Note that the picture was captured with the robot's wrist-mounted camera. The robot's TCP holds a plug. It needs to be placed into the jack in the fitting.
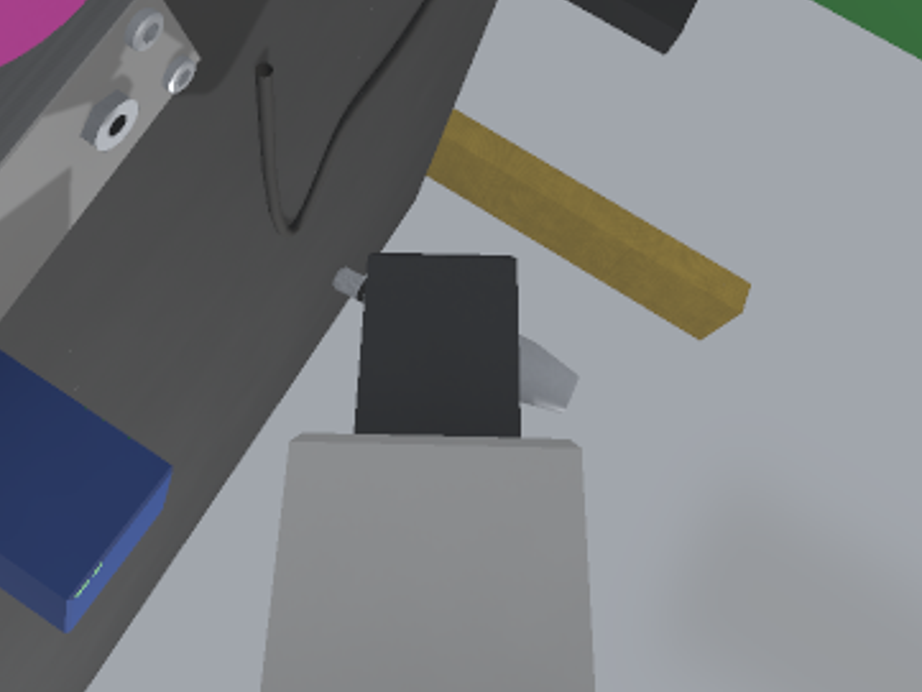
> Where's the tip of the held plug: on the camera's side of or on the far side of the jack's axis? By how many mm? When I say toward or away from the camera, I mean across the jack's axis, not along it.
far side, 1.3 mm
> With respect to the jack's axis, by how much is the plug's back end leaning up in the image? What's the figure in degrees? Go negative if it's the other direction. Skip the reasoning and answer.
5
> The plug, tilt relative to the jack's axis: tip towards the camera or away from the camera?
away
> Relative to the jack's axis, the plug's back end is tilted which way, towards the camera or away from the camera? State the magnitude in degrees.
towards, 9°
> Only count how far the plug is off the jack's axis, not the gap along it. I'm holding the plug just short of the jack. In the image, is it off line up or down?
down
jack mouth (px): (117, 125)
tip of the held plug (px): (337, 276)
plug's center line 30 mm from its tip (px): (523, 370)
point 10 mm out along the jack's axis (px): (171, 159)
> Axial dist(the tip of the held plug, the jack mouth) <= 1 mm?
no
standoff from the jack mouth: 40.6 mm
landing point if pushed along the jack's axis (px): (114, 136)
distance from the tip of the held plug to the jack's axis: 2.1 mm
